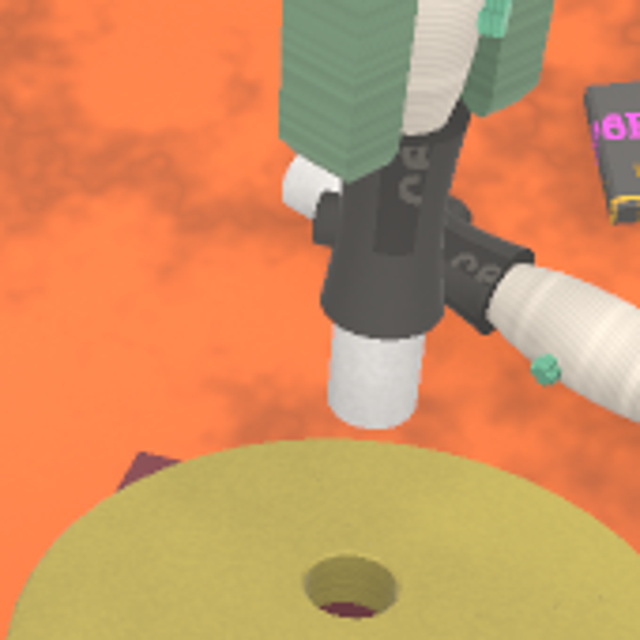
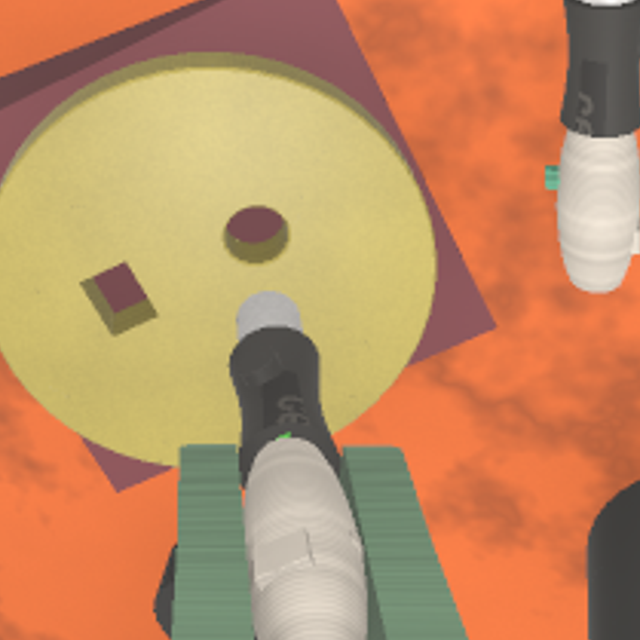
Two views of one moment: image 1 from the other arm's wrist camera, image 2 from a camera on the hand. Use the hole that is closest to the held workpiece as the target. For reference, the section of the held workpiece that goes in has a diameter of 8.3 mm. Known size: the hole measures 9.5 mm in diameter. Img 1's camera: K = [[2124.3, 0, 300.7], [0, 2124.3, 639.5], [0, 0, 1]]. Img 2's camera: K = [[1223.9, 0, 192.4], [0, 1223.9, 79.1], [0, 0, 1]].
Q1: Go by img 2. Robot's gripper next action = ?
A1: It's lined up and straight, so guide it straight in.
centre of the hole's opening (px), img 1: [351, 583]
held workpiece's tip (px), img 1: [371, 403]
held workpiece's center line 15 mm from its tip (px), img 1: [386, 266]
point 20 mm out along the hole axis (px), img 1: [368, 424]
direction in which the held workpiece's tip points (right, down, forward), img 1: [-0.07, 0.73, 0.68]
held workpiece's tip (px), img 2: [267, 317]
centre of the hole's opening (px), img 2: [256, 236]
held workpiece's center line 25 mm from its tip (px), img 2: [284, 436]
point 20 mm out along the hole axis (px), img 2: [266, 307]
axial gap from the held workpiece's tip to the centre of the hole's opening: 22.5 mm
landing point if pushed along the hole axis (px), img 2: [256, 236]
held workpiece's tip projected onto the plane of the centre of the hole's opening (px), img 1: [351, 583]
